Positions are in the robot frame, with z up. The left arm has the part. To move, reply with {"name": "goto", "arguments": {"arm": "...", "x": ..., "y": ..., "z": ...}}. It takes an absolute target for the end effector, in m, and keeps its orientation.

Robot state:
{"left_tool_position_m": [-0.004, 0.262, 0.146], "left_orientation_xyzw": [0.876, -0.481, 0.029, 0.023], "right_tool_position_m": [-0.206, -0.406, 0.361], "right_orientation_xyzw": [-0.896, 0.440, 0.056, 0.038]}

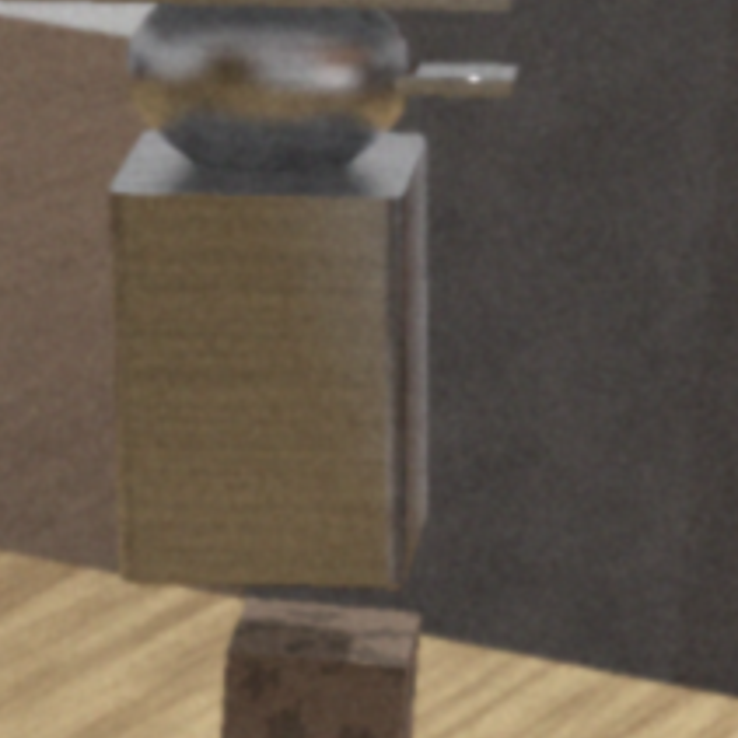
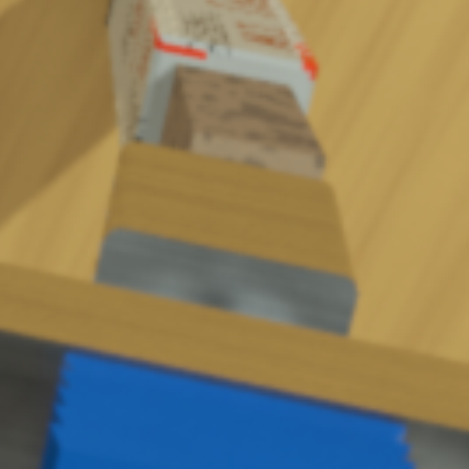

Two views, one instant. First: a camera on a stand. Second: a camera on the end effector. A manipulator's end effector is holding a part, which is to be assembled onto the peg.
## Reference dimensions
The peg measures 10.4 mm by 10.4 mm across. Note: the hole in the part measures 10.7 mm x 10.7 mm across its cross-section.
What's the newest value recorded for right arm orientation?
[-0.896, 0.440, 0.056, 0.038]
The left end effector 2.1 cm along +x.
{"name": "goto", "arguments": {"arm": "left", "x": 0.017, "y": 0.262, "z": 0.146}}
